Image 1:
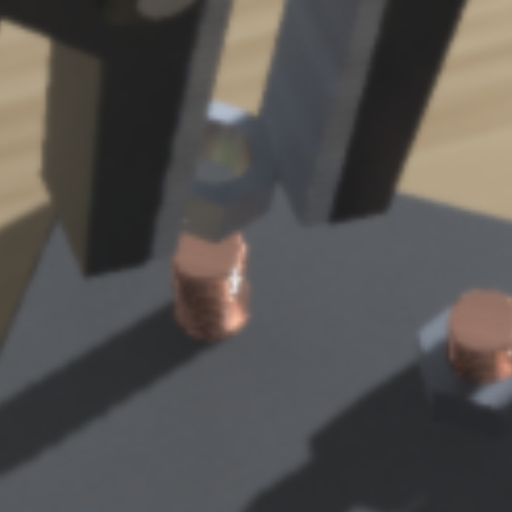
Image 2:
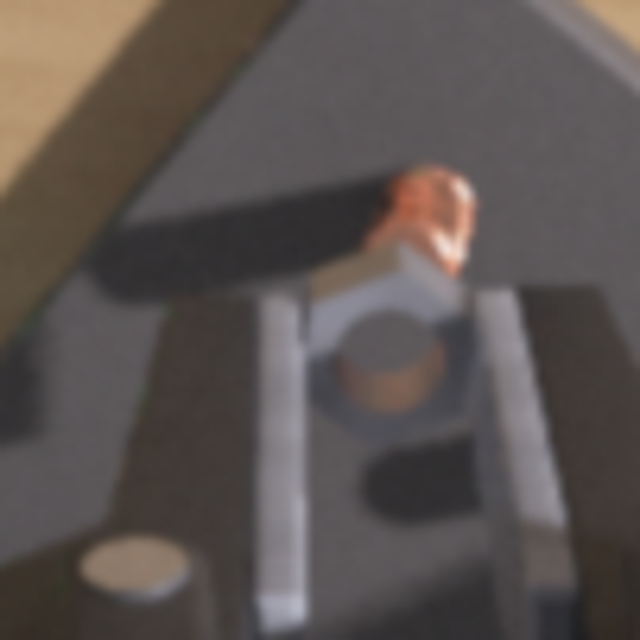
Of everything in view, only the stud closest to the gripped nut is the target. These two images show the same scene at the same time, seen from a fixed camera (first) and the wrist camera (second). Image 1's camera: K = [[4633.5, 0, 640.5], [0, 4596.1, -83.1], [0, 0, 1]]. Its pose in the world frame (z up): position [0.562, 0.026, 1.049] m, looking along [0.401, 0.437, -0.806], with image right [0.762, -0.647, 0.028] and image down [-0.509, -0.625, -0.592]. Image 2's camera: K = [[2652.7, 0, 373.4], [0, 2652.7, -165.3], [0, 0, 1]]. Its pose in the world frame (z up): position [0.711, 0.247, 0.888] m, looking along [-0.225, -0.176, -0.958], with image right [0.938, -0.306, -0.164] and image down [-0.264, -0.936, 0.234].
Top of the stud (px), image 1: [206, 248]
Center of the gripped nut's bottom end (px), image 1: [202, 190]
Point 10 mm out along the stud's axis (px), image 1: [200, 180]
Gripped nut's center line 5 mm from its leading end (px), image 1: [211, 151]
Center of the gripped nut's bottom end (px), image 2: [384, 324]
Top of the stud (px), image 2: [406, 265]
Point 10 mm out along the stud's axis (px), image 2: [380, 332]
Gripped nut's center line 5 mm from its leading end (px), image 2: [388, 360]
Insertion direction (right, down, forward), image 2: [0.16, -0.23, 0.96]
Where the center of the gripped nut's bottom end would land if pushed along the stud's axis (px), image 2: [407, 267]
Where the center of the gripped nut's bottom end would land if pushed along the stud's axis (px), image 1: [207, 249]

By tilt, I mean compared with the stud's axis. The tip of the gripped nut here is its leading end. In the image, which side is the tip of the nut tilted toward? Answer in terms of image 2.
Left

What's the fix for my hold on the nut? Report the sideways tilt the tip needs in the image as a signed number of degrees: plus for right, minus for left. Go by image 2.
11°
